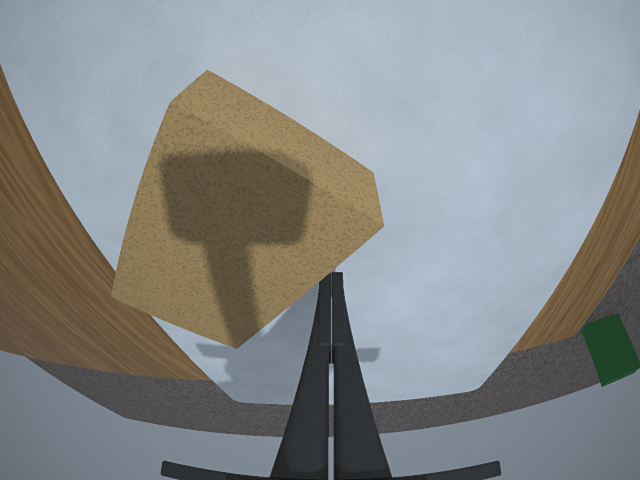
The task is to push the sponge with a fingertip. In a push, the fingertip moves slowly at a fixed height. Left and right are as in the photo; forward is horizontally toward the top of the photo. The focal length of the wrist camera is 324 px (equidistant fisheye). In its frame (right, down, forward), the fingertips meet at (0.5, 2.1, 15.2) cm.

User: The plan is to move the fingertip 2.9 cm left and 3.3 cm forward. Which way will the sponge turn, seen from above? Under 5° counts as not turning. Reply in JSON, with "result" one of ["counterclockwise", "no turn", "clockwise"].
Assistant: {"result": "counterclockwise"}
